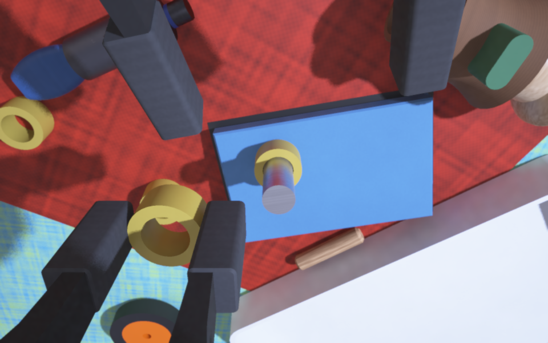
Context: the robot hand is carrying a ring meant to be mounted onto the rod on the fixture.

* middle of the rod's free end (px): x=278, y=200
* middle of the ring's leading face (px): x=176, y=213
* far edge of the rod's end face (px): x=275, y=214
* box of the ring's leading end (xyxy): [141, 183, 210, 241]
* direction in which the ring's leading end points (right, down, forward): [0.04, -0.48, 0.88]
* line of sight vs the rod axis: 31 deg
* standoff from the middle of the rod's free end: 26 mm
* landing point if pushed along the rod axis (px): x=194, y=169

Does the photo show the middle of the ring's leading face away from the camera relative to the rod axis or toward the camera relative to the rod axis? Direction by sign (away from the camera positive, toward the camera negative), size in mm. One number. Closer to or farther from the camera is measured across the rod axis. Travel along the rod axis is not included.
-6

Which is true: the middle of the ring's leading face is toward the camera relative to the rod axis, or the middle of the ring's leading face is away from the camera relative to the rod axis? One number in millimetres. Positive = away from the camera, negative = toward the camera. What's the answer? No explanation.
-6

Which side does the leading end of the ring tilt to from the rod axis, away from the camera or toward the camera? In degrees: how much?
3 deg toward

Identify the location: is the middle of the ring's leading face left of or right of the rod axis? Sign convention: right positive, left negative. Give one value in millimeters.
-28

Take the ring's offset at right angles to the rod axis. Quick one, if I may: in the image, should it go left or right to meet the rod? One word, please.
right
